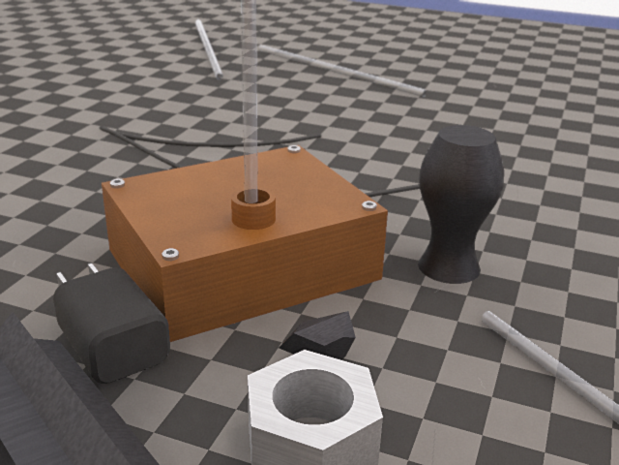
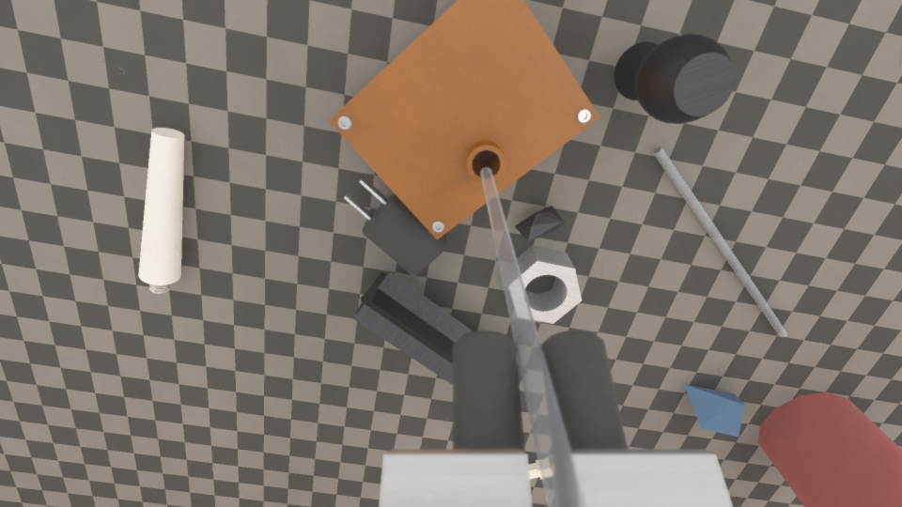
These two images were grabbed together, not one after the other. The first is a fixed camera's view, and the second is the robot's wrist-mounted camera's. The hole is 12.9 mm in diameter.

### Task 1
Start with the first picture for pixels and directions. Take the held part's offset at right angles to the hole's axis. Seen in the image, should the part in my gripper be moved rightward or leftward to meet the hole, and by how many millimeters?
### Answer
Rightward, 0.8 mm
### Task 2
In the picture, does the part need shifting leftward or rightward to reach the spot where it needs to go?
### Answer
It needs shifting rightward.
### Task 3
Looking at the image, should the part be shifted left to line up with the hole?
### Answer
No
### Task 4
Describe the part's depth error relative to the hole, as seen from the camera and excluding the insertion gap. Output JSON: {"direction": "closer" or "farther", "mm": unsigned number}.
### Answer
{"direction": "closer", "mm": 3.7}
